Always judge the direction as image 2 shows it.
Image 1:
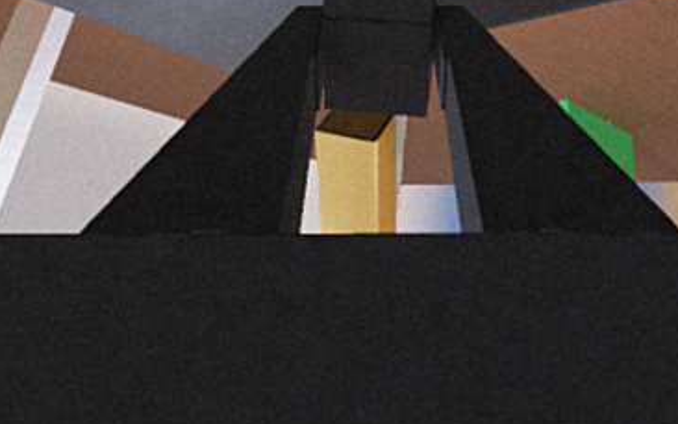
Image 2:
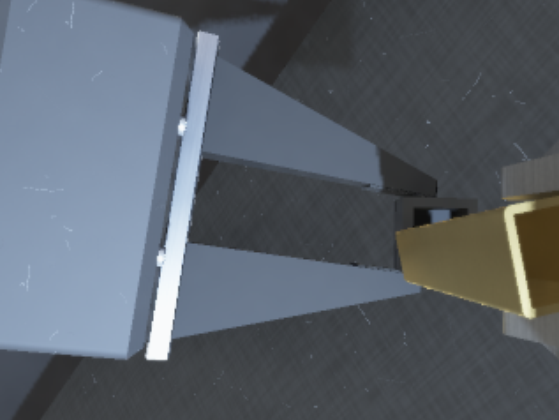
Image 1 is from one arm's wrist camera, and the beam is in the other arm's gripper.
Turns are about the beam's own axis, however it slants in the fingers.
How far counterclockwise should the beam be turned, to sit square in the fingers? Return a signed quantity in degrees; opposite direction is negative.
-11.1
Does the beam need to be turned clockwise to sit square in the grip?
Yes
